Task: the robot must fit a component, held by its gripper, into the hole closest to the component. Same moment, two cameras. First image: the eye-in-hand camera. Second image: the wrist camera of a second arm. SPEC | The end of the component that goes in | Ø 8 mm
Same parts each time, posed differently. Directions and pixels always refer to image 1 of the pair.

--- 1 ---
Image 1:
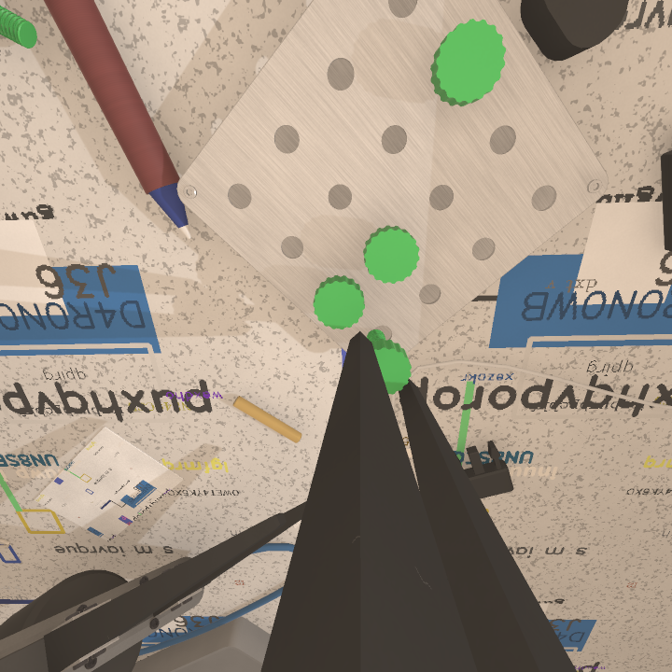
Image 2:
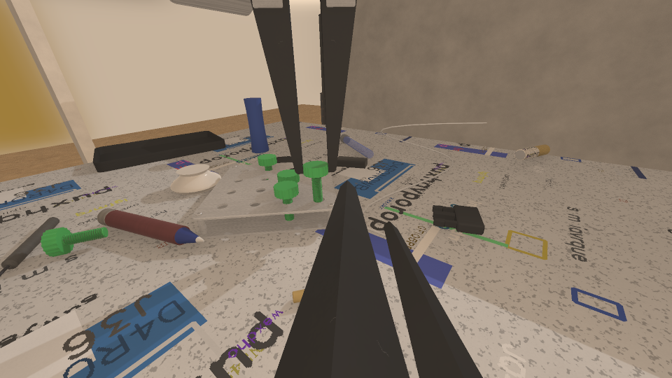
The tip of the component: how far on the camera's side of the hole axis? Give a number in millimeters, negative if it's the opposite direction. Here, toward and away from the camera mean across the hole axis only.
-0.5

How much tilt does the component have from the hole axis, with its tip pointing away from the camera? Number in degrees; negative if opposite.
2

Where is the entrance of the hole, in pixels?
(382, 334)

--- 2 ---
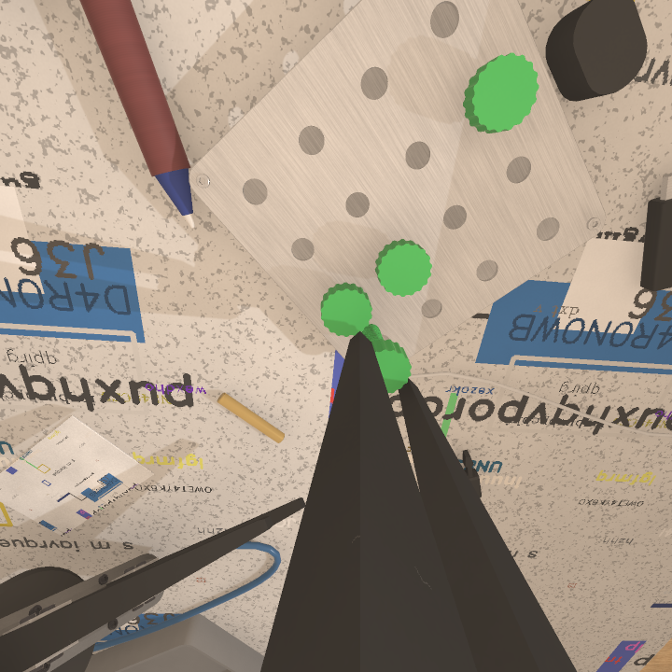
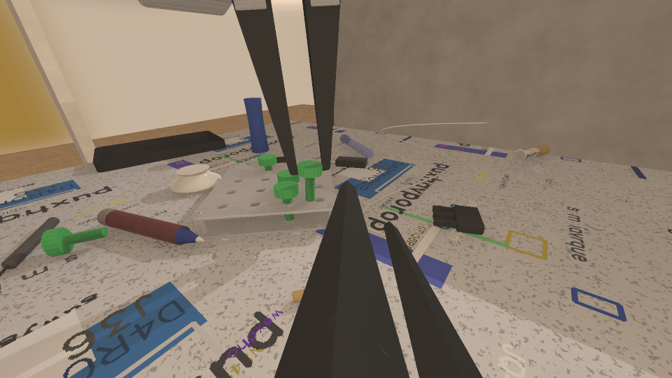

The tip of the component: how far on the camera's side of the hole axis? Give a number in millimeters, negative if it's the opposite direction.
7.0

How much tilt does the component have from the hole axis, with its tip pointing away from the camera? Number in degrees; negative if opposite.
-3

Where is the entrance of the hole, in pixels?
(380, 343)

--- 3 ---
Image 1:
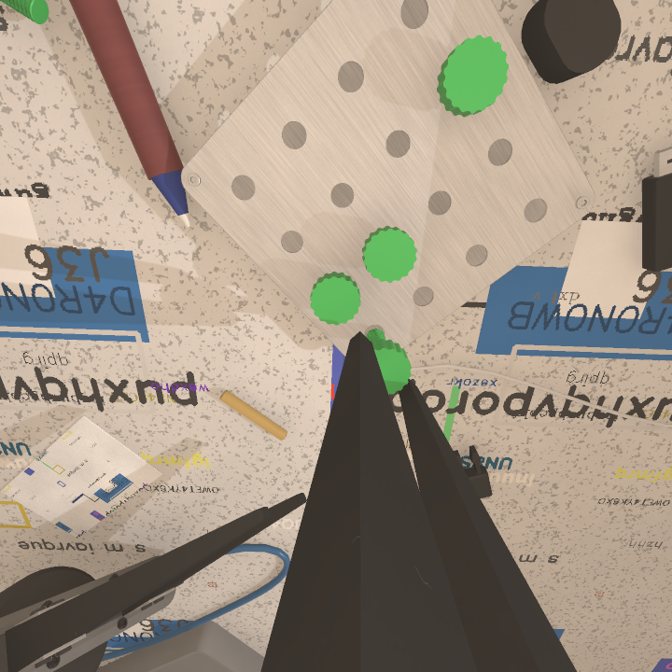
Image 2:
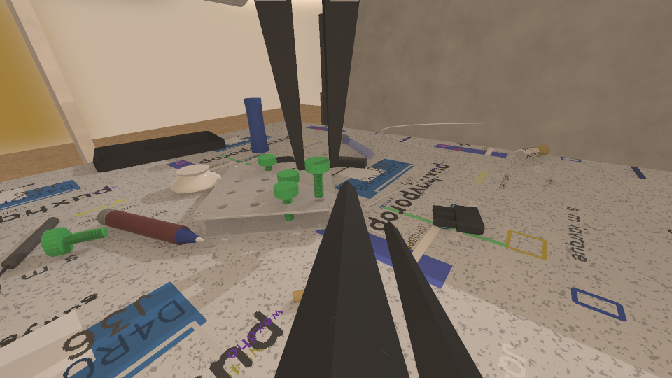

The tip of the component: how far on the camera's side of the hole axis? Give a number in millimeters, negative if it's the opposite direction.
0.0

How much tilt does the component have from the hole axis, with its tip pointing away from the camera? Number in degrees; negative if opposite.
0

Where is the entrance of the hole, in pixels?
(374, 333)

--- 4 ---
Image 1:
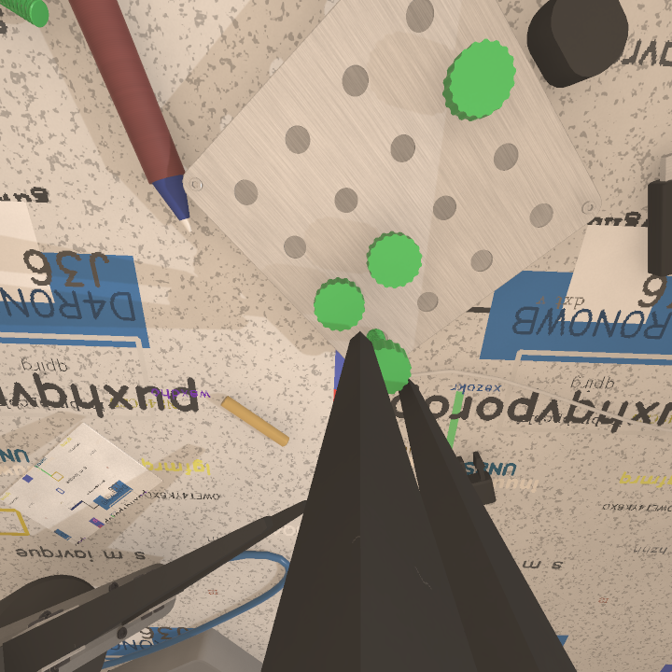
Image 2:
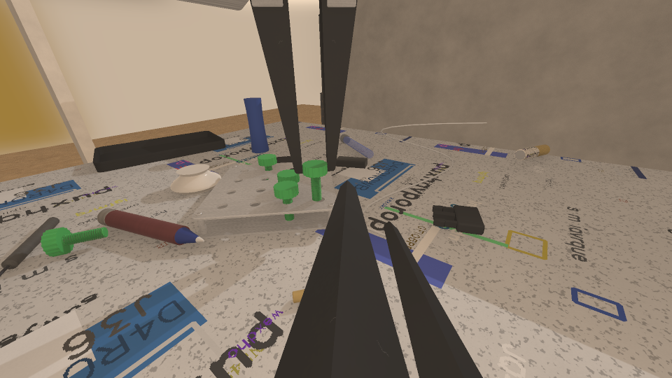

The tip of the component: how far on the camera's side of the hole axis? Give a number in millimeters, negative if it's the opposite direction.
1.9

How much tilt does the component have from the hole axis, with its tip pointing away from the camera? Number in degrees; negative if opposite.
0

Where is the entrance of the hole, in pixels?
(378, 339)
